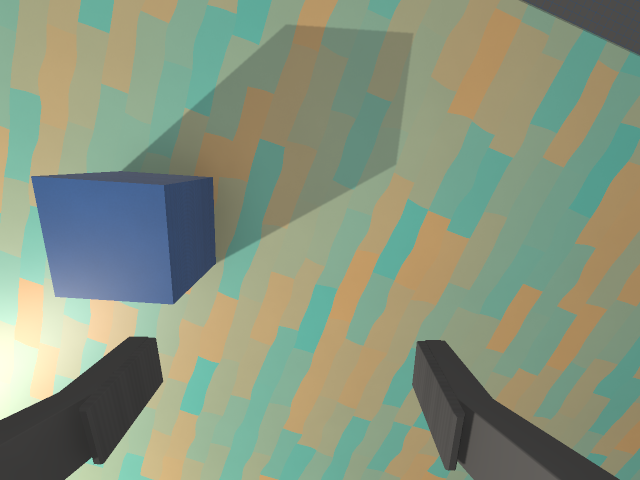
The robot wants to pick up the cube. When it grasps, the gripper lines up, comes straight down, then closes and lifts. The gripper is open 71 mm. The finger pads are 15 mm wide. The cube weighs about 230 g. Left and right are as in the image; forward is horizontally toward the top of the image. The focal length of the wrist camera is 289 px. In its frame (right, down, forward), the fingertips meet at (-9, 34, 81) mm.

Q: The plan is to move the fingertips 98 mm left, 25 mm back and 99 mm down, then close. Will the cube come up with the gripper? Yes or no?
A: No

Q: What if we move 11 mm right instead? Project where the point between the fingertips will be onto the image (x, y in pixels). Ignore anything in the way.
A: (326, 361)

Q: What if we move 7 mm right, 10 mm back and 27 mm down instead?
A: (316, 334)

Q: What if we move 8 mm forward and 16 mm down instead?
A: (291, 308)

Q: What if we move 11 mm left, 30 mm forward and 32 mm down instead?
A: (264, 231)

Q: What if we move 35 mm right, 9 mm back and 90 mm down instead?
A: (366, 272)

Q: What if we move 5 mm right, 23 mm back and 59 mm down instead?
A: (313, 320)

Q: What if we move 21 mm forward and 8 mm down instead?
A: (287, 280)

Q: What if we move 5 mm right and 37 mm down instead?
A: (310, 299)
